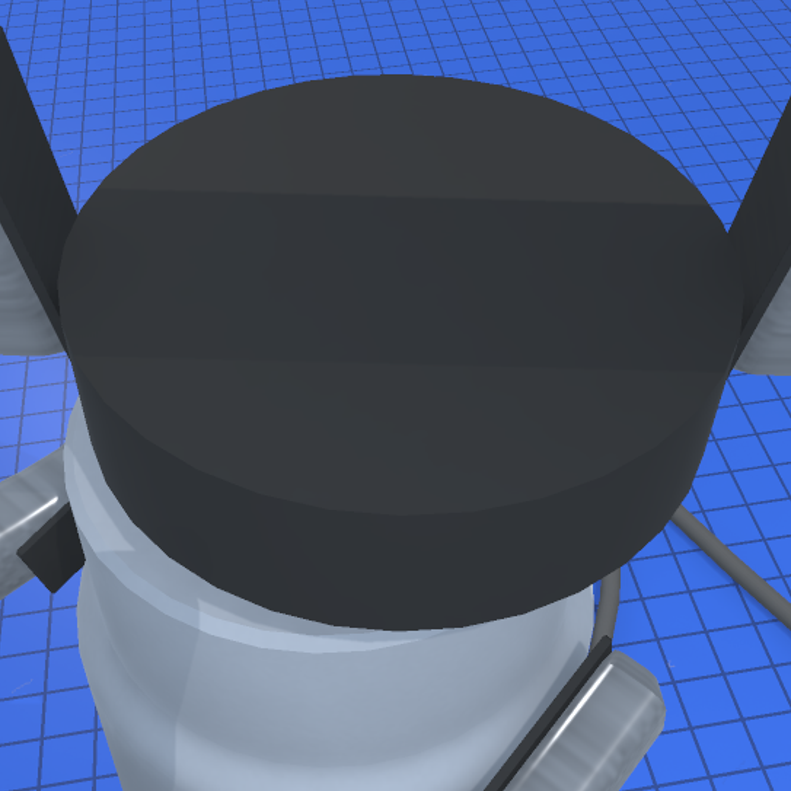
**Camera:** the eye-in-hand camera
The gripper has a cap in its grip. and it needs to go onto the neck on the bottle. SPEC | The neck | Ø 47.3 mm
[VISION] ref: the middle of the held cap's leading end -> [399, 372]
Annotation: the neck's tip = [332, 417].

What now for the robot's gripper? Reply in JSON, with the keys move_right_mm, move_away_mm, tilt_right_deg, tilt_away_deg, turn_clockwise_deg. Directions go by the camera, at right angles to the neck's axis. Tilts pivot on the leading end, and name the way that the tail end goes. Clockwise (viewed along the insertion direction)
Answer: {"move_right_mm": -5.8, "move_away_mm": 0.7, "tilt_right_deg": 0, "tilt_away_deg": 0, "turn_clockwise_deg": 0}

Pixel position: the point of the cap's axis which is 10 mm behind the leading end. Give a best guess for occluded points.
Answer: [402, 282]

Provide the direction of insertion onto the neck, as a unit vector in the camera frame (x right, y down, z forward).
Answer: [-0.03, 0.70, 0.71]

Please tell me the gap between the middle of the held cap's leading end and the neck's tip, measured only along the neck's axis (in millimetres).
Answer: 6.3

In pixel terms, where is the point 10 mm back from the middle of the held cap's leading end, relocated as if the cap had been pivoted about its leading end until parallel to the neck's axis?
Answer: [402, 282]

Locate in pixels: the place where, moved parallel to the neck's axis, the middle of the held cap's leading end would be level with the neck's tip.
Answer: [398, 423]

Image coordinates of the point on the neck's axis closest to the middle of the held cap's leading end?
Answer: [331, 367]
